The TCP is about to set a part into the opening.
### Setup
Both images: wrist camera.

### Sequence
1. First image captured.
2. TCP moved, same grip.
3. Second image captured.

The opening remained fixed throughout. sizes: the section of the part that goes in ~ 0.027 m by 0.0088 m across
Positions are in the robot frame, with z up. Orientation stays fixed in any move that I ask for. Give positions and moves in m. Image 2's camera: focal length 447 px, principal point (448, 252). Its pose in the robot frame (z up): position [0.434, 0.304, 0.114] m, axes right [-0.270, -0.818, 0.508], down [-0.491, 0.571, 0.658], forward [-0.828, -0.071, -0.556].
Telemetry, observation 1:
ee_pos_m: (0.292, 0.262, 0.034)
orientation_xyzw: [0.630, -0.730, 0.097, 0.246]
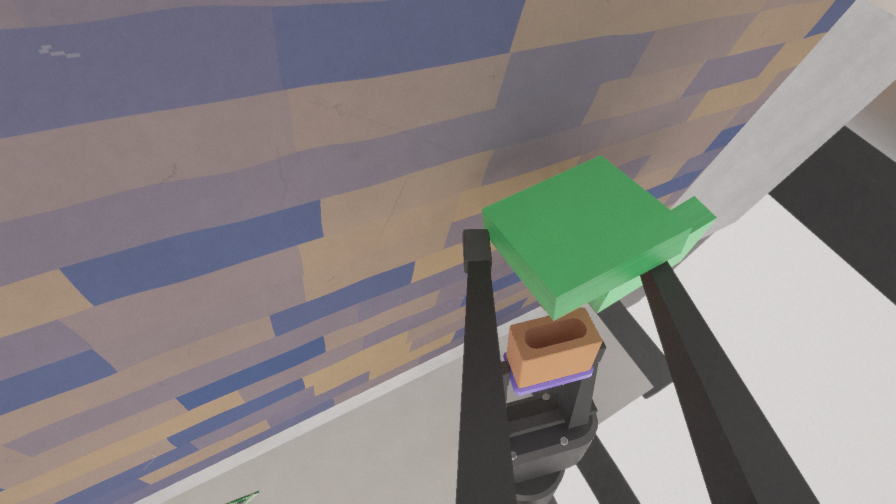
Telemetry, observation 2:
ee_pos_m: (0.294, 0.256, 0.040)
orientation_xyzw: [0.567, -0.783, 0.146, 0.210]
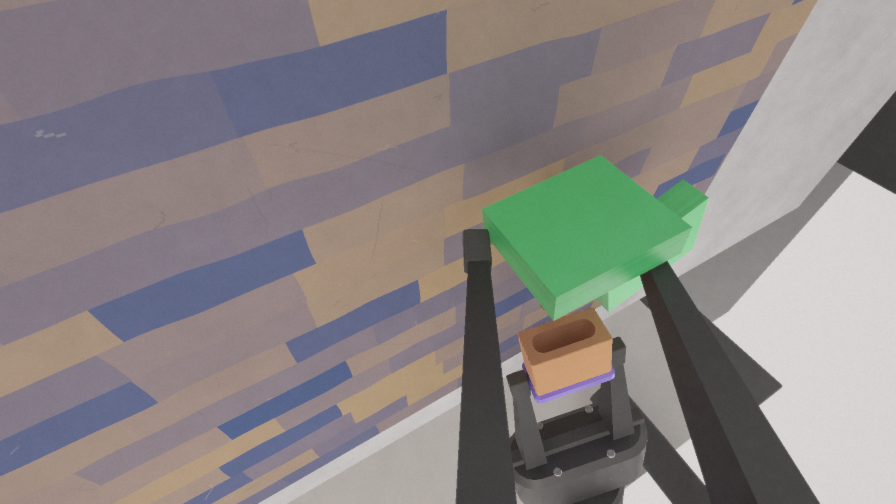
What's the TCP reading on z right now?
0.040 m
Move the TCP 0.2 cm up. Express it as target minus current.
(0.000, 0.000, 0.002)
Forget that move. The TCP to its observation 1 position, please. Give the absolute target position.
(0.292, 0.262, 0.034)
